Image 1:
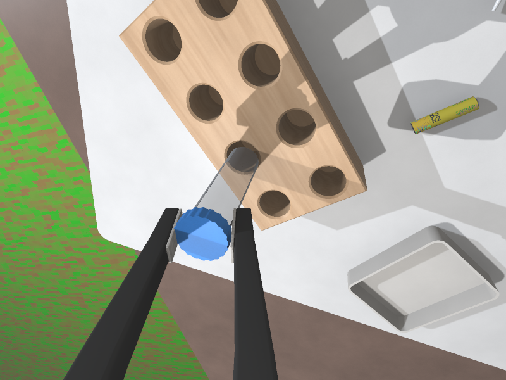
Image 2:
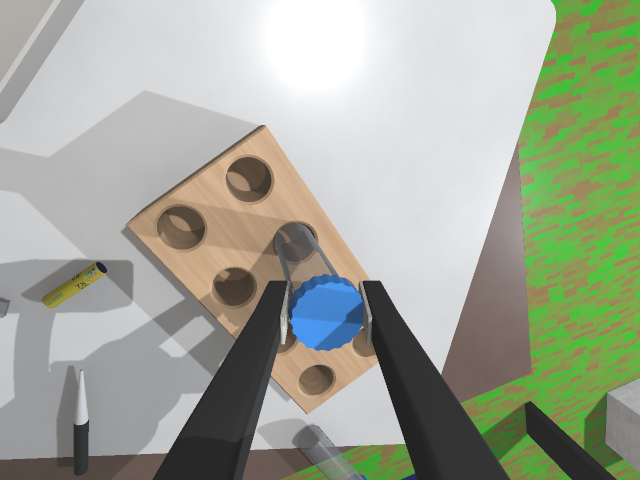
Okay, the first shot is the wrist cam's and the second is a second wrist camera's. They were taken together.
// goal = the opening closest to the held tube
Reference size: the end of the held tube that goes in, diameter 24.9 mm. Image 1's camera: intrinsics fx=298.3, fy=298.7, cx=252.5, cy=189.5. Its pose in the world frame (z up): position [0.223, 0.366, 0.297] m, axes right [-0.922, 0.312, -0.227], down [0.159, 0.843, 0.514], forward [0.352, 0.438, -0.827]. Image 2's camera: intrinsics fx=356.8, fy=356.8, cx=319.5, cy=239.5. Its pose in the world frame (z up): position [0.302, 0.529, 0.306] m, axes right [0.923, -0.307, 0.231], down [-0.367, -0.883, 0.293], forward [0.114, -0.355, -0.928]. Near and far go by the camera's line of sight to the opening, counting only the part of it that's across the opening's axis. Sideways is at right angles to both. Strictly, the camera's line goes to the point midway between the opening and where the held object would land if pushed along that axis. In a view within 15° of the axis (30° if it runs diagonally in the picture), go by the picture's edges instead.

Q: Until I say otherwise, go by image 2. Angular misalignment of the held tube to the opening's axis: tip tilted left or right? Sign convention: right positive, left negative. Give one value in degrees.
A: 1.4
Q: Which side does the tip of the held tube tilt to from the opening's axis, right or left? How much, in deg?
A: Right, 1.4°
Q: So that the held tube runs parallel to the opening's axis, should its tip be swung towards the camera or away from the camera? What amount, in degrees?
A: Away, 0.1°
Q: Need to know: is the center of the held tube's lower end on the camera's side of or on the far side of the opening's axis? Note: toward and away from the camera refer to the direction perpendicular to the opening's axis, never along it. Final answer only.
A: Camera's side
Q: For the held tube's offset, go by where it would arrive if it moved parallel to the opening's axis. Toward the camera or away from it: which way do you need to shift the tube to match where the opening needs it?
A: Away
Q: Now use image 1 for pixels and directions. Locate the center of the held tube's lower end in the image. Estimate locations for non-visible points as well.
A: (243, 160)
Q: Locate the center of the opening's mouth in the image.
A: (242, 157)
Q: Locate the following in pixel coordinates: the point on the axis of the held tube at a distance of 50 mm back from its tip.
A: (226, 191)
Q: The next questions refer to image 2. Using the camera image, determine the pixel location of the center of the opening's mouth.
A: (295, 243)
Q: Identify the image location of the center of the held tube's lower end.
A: (293, 240)
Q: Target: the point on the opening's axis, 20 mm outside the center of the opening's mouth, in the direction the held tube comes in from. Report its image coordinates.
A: (301, 253)
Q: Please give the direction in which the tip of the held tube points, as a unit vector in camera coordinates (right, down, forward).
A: [-0.21, -0.31, 0.93]
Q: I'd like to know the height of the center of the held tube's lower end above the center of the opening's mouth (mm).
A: 0.4 mm
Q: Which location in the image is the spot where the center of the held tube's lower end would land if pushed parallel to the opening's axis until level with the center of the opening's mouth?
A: (293, 240)
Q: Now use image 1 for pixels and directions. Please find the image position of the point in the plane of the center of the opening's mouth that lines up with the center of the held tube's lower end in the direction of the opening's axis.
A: (244, 160)
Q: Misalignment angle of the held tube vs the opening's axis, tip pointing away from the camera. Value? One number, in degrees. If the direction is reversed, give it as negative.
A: 1.2
